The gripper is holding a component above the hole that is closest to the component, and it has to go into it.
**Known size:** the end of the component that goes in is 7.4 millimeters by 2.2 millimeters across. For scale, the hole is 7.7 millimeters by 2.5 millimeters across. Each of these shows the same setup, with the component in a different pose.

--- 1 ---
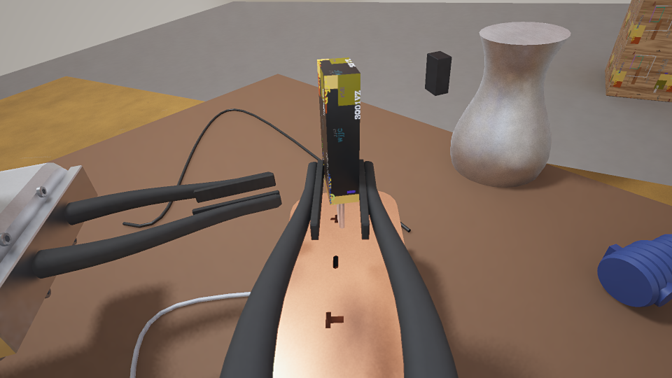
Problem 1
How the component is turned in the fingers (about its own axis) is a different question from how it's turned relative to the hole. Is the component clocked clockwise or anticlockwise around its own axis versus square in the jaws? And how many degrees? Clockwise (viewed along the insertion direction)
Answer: Anticlockwise, 9.9°
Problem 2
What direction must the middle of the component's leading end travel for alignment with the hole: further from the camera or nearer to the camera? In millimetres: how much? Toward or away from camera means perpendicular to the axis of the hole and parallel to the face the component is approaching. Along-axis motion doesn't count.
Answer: Further, 0.5 mm
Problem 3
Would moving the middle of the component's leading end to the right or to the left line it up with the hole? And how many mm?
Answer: Left, 4.5 mm
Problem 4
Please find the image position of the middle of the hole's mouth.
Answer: [335, 262]

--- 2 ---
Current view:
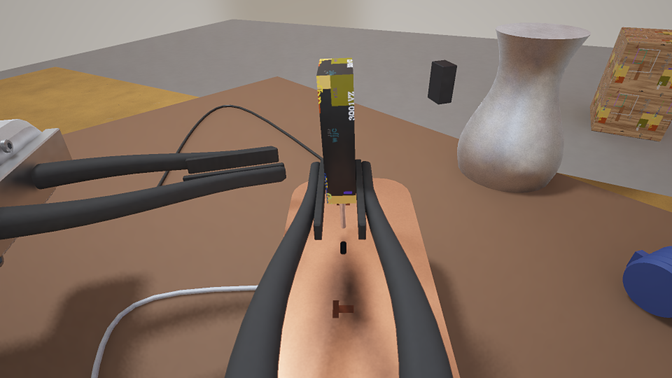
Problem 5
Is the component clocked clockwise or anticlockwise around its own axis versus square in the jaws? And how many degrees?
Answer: 0.0°
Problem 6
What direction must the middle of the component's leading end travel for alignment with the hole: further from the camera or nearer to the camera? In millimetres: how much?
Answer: Nearer, 9.1 mm
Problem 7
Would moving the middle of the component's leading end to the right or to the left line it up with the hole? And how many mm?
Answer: Left, 0.2 mm
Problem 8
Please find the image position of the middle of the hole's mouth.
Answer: [343, 247]

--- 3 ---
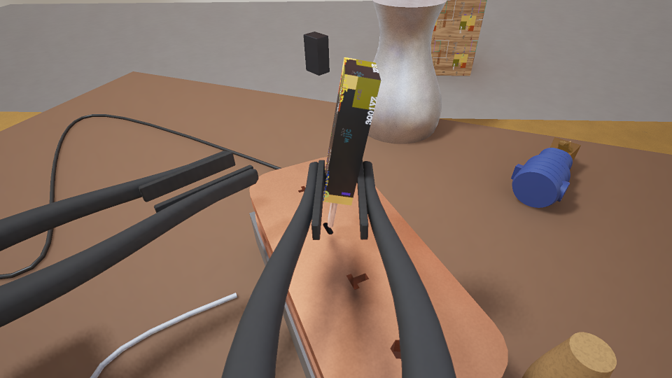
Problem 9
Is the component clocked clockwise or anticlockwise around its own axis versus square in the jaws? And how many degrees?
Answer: Anticlockwise, 0.4°
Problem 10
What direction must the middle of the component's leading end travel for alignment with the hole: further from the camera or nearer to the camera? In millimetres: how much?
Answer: Further, 2.2 mm
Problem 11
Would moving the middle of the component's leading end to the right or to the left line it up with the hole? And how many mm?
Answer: Left, 1.2 mm
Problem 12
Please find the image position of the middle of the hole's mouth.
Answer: [328, 228]

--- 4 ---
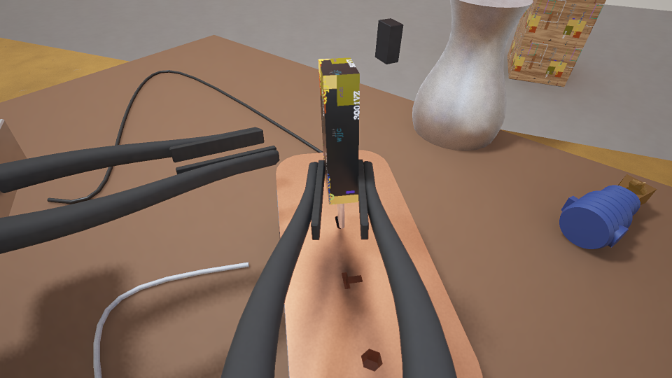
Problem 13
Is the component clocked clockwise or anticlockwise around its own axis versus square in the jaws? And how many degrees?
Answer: Anticlockwise, 7.6°
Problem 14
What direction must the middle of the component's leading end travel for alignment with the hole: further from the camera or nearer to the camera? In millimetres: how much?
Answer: Further, 3.6 mm
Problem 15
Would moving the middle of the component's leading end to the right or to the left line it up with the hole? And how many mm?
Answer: Left, 1.0 mm
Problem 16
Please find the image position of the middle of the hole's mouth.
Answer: [338, 222]

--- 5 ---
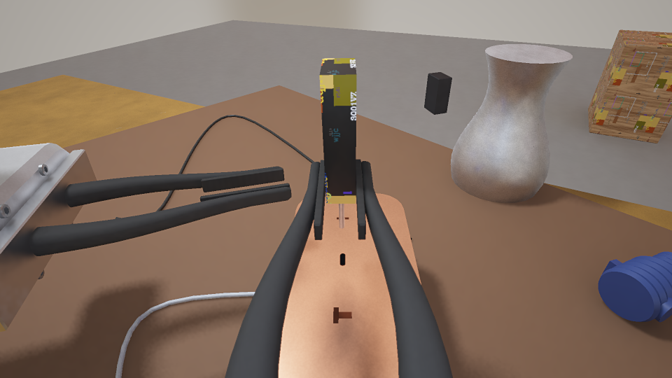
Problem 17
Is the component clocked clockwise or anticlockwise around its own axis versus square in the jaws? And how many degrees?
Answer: 0.0°
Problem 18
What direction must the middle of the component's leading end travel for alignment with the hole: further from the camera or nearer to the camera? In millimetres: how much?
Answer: 0.0 mm
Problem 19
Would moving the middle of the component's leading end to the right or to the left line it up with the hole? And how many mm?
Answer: 0.0 mm
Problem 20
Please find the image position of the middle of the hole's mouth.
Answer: [342, 259]
